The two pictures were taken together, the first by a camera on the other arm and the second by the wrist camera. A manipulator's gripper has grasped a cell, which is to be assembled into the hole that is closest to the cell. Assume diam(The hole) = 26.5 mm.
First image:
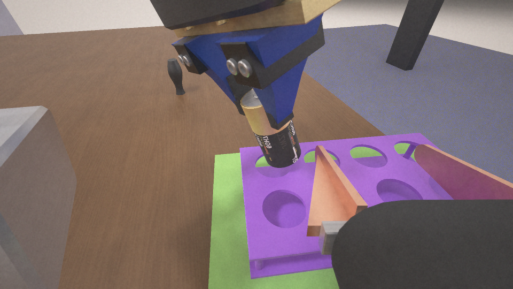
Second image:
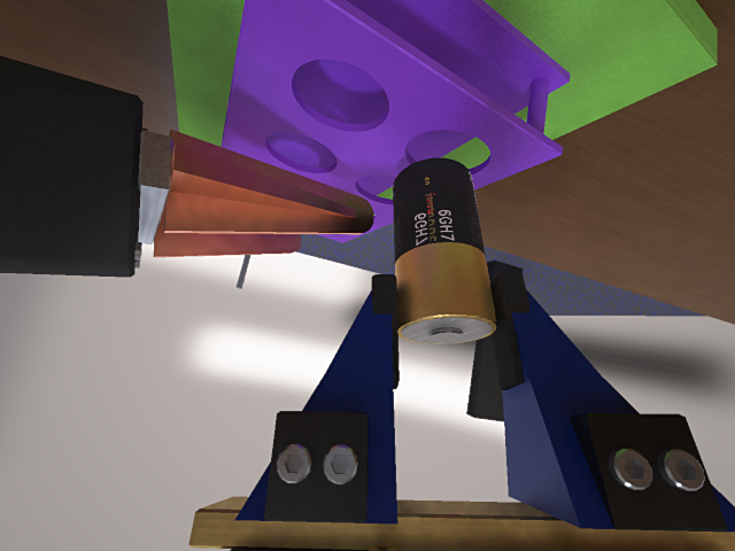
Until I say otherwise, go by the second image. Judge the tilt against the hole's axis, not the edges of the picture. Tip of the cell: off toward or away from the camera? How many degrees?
Away, 15°

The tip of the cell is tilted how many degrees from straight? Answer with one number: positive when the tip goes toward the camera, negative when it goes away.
-15°

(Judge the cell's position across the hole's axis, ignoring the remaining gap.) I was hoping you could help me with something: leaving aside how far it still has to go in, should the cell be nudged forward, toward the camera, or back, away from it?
forward

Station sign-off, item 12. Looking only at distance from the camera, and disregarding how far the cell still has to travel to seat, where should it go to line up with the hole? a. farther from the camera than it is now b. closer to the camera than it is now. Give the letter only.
b

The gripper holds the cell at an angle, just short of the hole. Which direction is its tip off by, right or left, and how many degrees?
Left, 12 degrees

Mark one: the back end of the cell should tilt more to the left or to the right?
left

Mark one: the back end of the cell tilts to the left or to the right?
right

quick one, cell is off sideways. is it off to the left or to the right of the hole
to the left
